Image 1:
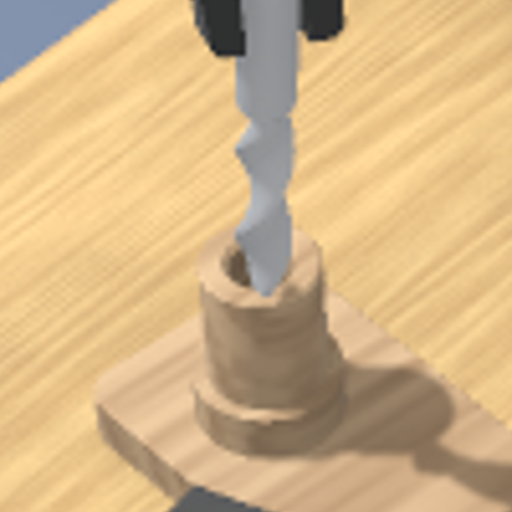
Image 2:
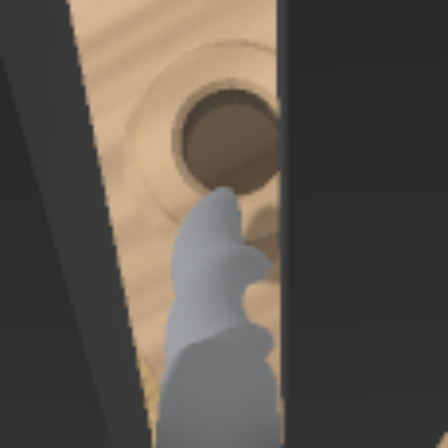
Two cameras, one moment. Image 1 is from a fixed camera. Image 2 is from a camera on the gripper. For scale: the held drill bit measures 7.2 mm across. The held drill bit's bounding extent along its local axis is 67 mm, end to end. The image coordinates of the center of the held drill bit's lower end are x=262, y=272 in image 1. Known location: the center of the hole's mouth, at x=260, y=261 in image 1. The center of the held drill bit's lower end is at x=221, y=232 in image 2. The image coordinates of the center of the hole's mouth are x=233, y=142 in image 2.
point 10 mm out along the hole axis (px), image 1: x=255, y=200
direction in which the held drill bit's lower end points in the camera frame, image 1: [-0.07, 0.33, 0.94]
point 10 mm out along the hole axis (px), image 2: x=231, y=134
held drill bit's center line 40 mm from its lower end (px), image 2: x=218, y=408
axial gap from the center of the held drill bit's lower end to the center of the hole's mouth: 4.8 mm
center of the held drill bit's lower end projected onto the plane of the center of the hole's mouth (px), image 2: x=222, y=233
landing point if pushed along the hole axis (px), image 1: x=264, y=301
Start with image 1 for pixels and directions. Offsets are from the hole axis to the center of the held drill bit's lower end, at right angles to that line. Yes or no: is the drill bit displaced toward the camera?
Yes
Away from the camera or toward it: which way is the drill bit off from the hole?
toward
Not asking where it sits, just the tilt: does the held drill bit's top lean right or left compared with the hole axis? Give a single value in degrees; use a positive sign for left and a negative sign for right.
-3
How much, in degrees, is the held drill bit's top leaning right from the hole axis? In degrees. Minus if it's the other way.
3
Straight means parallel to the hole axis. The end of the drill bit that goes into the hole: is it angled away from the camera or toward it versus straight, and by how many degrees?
Away from the camera, 16°
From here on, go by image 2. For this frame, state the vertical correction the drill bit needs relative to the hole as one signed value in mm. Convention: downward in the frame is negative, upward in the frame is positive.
+7.1 mm
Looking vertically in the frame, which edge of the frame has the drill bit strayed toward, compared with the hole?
The bottom edge
